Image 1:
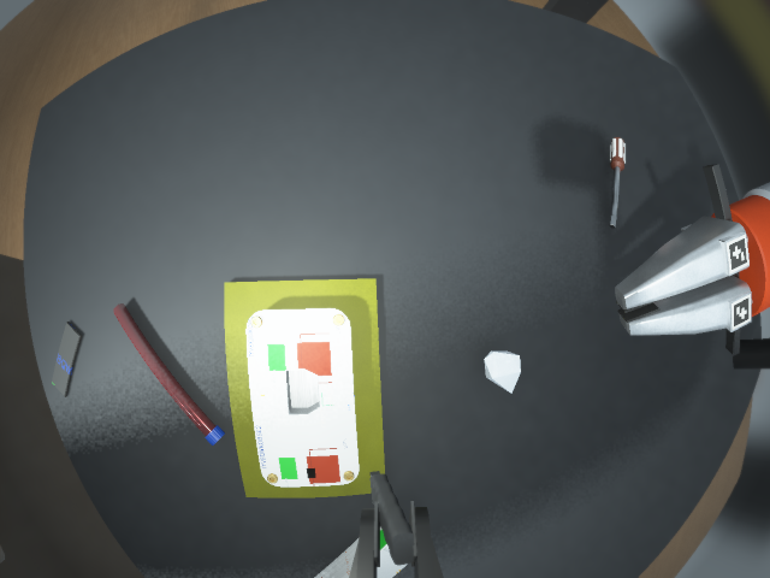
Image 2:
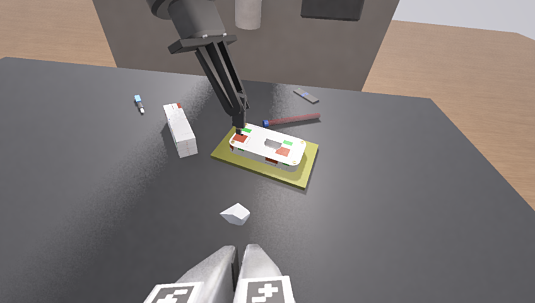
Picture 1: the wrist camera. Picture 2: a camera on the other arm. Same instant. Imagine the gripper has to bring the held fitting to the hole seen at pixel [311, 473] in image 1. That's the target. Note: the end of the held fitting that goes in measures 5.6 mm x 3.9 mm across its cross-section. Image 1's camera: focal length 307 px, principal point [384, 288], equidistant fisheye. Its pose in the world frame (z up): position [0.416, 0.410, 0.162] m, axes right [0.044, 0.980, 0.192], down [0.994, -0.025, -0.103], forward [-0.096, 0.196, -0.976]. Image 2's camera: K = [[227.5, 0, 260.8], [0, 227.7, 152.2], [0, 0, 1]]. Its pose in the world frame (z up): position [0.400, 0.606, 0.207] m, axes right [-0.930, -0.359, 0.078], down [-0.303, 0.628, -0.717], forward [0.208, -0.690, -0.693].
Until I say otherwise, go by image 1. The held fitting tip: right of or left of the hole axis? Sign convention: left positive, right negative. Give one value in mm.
-28.6

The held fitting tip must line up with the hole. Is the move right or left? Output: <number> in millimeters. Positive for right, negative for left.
-28.6

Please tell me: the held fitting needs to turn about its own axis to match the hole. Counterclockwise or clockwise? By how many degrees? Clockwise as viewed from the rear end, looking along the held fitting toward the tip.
Can't tell exactly from this view: probably between 7° clockwise and 23° counterclockwise. A closer look or another angle would help.

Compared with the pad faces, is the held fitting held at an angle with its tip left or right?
left

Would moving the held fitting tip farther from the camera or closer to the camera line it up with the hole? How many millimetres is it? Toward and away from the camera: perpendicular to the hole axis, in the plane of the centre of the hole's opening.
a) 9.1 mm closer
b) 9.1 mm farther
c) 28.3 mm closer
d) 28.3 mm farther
b

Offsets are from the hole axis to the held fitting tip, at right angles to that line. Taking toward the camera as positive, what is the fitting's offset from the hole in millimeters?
9.1 mm

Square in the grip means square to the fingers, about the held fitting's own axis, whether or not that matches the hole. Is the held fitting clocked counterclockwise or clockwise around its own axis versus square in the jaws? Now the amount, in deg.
Unclear from this view: somewhere between 22° clockwise and 8° counterclockwise. I'd look again from closer, or from another side.
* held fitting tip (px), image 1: [374, 476]
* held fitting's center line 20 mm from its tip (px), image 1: [384, 501]
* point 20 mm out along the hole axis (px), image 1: [310, 493]
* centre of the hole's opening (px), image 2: [241, 134]
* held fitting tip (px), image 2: [238, 133]
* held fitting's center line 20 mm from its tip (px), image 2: [238, 118]
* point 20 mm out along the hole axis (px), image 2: [241, 121]
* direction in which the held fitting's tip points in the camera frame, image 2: [-0.08, 0.71, 0.70]
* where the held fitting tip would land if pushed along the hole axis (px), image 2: [238, 150]
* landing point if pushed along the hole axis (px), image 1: [366, 452]

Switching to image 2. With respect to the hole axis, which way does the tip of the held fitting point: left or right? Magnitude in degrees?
0°

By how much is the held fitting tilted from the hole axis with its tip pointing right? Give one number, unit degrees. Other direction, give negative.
0
